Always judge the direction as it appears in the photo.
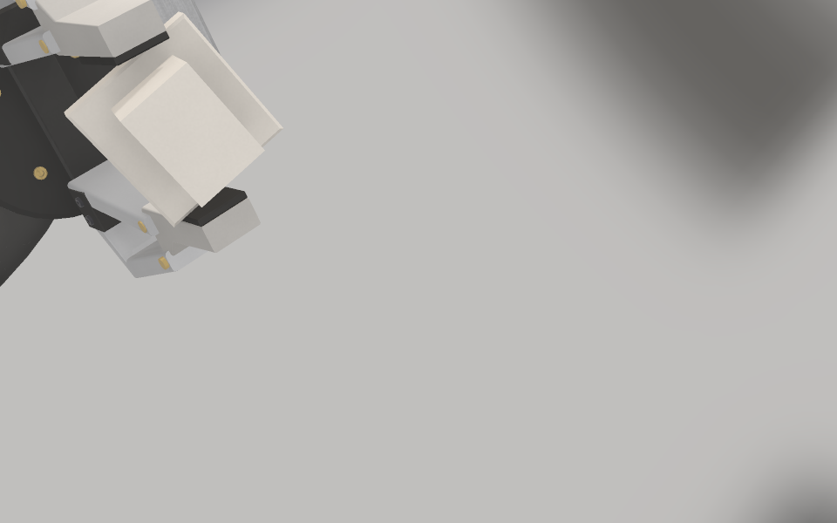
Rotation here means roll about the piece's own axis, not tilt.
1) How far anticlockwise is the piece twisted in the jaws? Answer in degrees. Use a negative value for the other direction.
+16
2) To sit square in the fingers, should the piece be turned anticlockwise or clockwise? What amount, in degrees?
16° clockwise
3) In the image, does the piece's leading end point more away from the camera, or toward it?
Toward
